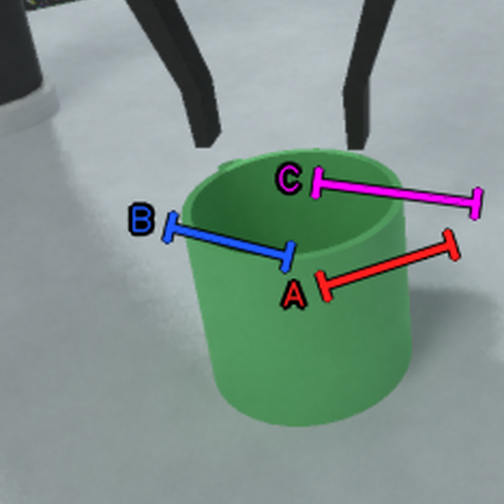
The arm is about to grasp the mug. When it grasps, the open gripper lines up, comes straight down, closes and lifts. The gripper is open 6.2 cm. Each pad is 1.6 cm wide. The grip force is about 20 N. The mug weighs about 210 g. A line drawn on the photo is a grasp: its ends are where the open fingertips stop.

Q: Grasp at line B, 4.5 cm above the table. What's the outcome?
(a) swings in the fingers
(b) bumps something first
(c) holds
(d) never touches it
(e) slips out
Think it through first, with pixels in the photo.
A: Open fingertips: (170, 227) and (287, 256)
Way in: clear.
The fingers overlap it by 3.2 cm from their tips.
Width at the pads: 0.4 cm
Once gripped, the pads press on it about 10° from head-on.
Weight: about 210 g
Center of mass: (299, 287), 3.6 cm horizontally from the middle of where it's gripped
The pads can hold that.
Answer: c
